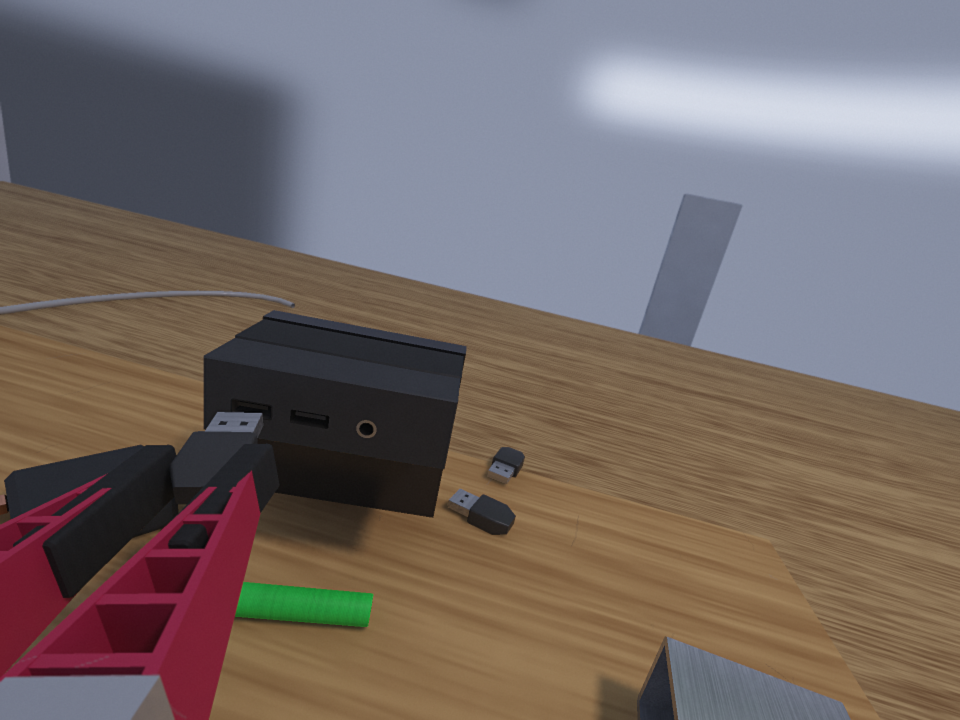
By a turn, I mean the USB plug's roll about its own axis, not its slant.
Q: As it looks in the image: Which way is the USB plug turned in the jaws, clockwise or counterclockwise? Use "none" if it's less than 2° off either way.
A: Clockwise
